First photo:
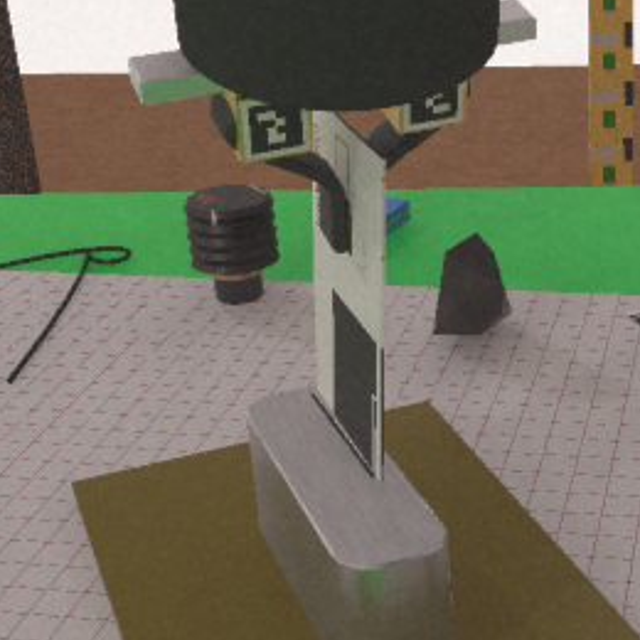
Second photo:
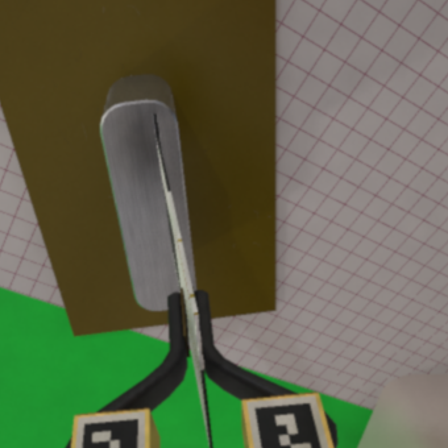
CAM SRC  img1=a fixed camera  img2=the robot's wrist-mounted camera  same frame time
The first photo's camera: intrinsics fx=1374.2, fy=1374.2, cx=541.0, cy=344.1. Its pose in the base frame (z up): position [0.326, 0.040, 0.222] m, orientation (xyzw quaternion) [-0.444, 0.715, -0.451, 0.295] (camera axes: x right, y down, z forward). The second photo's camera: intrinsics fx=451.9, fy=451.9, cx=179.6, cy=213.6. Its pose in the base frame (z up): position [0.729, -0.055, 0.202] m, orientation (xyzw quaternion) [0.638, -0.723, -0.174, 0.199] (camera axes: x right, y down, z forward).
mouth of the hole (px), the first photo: (341, 432)
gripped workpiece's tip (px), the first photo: (347, 431)
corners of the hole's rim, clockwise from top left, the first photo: (311, 394), (315, 393), (375, 474), (370, 476)
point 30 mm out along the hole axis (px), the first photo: (332, 332)
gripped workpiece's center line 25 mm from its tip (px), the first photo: (347, 348)
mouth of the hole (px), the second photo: (164, 181)
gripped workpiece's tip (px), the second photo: (166, 200)
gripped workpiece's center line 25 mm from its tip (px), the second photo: (174, 238)
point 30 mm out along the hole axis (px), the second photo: (167, 221)
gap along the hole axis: 3 mm
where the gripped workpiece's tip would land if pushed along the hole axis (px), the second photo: (166, 196)
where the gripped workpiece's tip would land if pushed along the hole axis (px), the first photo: (348, 443)
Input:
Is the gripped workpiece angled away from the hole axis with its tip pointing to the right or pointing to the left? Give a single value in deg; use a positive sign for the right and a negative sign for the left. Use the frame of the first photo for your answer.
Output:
-4
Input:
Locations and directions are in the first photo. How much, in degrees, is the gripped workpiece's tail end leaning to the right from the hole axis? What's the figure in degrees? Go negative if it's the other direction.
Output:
4
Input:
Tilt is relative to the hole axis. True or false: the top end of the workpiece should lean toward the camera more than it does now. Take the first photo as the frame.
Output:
False
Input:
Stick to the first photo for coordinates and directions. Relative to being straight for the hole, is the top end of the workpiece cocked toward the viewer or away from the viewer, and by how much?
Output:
Toward the viewer, 2°
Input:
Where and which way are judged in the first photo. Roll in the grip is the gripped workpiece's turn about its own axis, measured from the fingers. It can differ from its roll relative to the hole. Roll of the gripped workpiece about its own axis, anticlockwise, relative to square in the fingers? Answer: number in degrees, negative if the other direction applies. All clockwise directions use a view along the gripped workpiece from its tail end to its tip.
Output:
0
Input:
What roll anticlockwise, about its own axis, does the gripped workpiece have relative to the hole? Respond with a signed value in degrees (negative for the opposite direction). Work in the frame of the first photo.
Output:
0
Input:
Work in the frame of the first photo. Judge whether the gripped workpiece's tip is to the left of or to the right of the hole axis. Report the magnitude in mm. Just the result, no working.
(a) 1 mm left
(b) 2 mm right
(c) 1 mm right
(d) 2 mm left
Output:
b
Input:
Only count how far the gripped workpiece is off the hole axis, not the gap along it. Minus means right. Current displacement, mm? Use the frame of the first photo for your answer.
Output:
-2 mm
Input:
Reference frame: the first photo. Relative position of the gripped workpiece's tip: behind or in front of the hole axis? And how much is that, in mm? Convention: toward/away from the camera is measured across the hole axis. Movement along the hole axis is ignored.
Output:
in front, 7 mm
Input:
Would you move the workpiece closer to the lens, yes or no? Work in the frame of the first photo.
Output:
No
